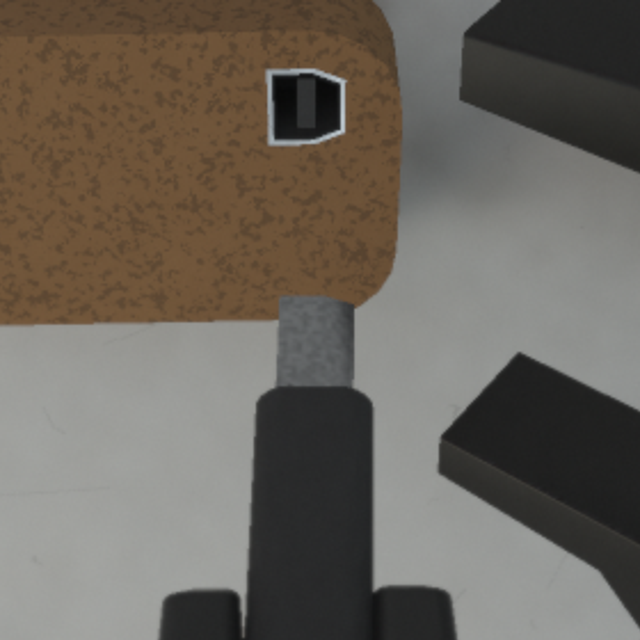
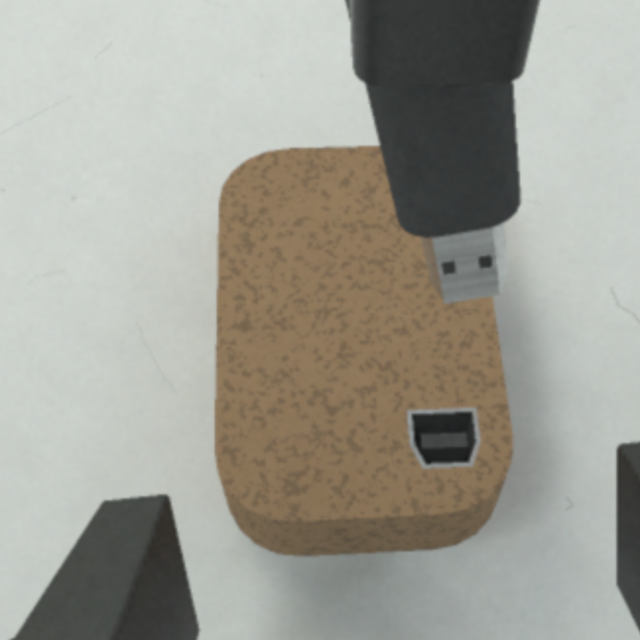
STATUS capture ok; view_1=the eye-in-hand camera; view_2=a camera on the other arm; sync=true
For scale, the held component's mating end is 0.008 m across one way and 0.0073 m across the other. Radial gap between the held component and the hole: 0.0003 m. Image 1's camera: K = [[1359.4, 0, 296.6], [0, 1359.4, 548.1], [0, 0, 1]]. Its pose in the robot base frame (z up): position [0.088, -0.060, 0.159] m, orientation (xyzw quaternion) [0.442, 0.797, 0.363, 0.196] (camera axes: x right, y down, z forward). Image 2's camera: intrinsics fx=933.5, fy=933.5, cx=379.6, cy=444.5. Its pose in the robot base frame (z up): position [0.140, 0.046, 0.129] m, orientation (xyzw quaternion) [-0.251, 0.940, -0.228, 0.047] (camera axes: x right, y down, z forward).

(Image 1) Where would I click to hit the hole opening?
(306, 107)
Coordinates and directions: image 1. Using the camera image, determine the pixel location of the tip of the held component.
(317, 320)
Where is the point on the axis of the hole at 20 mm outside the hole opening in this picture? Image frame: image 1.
(309, 206)
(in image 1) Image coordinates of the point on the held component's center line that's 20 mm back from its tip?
(313, 489)
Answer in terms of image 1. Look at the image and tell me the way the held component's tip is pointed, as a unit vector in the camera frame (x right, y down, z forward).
[0.03, -0.87, 0.50]
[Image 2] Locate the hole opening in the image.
(444, 437)
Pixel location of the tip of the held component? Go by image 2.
(468, 272)
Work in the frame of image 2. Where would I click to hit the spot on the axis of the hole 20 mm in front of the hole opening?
(459, 361)
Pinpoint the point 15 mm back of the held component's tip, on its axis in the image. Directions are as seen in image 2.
(452, 166)
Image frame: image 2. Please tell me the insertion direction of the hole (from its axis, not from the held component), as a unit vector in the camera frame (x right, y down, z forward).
[-0.03, 0.45, 0.89]
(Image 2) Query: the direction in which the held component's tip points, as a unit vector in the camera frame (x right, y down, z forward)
[0.18, 0.47, 0.87]
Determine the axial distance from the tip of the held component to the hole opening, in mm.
38.2
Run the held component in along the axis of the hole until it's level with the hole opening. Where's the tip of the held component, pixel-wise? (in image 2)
(438, 441)
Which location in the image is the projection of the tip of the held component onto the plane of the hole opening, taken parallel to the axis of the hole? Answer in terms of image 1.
(311, 114)
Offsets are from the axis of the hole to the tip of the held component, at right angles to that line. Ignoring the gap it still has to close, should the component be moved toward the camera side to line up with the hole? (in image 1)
Yes
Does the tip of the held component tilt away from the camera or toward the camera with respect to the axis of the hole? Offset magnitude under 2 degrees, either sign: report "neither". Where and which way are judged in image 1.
toward
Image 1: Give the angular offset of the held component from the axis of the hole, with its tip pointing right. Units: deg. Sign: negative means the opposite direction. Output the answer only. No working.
2
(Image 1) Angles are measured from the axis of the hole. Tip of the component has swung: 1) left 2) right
2
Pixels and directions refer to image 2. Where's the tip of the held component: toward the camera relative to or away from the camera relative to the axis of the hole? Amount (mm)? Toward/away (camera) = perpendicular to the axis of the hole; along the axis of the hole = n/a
0.8 mm toward
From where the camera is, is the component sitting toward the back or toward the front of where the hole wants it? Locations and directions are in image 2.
front
